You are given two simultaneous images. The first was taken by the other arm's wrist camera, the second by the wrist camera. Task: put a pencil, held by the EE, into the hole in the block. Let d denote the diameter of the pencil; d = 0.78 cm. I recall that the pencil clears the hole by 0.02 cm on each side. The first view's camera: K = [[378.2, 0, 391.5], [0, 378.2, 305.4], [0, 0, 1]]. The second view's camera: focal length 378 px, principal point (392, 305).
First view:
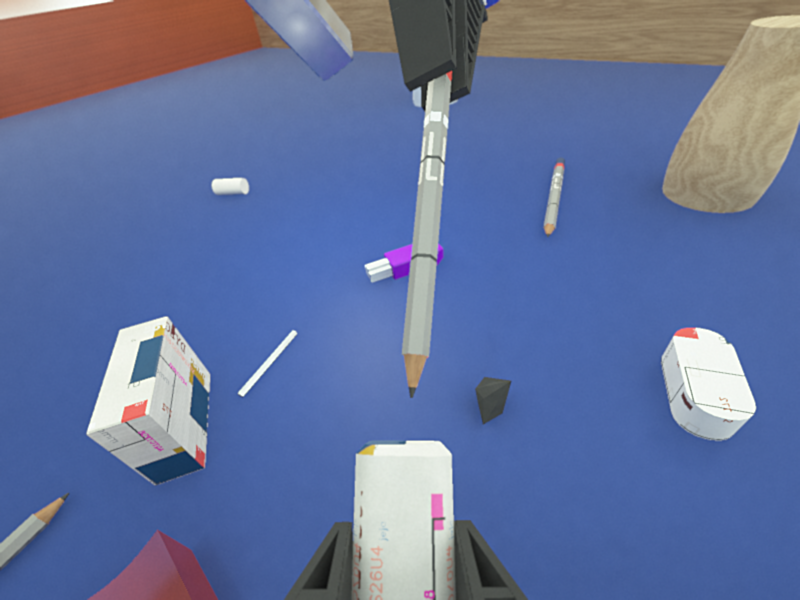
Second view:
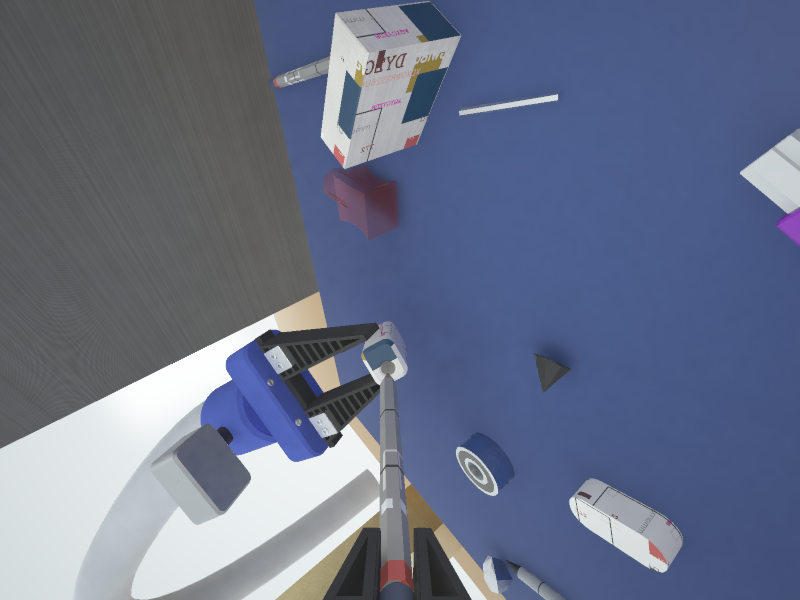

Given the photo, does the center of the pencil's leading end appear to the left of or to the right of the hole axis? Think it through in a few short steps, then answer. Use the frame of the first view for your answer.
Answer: Leading end at (411, 397), hole at (416, 442)
Gap along the axis ≈ 11.6 mm
Pushed straight in, it lands at (411, 442)
Its miss has a component of 5.0 px left
Scale that way ≈ 3.75 px/mm
Offset = 5.0 / 3.75 = 1.3 mm
Answer: left
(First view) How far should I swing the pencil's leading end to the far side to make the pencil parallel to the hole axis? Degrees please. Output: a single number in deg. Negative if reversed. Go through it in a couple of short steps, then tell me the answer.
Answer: If it were straight, the pencil would be seen about 92° from end-on
It's seen about 91° from end-on
Its back end leans 92 - 91 = 1° to the near side, so its leading end points to the far side
Answer: -1
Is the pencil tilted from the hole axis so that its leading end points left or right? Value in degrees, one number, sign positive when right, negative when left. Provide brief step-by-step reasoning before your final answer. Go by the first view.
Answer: Leading end at (411, 397)
50 mm back along its center line: (426, 232)
If it were straight, that would be at (410, 233)
The difference has a component of 15.7 px right
At about 3.22 px/mm, that's 15.7 / 3.22 = 4.9 mm
Its back end leans asin(4.9 / 50) = 6° that way, so its leading end points left
Answer: -6
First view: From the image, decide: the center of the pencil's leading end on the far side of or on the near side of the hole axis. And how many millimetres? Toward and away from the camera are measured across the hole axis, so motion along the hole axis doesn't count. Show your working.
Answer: The first view: leading end at (411, 397), hole at (416, 442)
The second view: leading end at (387, 373), hole at (388, 368)
Let g be the gap along the axis, d the offset away from the first view's camera, and s the offset to the right in the first view
s ≈ -1.3 mm
In the first view it looks 11.7 mm out along the axis: 1.0 g + 0.07 d = 11.7
In the second view it looks 0.0 mm across the axis (right is positive): 0.83 d + 0.55 s = 0.0
Solving: g = 11.6 mm, d = 0.9 mm
Answer: far side, 0.9 mm
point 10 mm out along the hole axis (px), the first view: (416, 404)
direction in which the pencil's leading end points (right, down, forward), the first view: [-0.10, 0.96, -0.25]
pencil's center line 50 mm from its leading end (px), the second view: (390, 429)
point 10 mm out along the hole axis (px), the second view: (387, 375)
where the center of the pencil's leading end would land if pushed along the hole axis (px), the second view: (388, 365)
